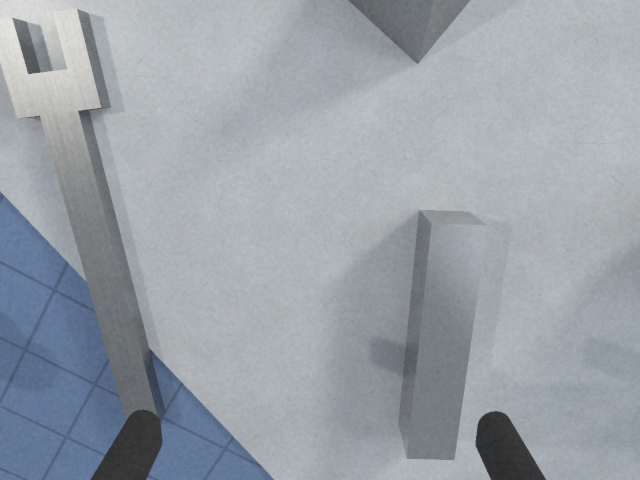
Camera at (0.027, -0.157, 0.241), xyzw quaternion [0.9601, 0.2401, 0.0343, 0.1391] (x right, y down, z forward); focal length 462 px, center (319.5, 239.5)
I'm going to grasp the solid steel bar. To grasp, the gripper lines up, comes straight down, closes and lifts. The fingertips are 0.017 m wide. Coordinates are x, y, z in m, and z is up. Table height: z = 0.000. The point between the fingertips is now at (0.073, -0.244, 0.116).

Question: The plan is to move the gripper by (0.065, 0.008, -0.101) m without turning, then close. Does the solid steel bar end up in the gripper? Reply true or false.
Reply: true

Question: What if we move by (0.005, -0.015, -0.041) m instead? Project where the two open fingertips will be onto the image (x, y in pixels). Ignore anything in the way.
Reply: (193, 393) and (433, 394)

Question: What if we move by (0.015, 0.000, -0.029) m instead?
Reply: (225, 392) and (482, 393)

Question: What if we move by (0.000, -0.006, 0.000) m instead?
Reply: (156, 441) and (464, 442)

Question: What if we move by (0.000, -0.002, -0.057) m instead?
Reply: (204, 342) and (430, 343)
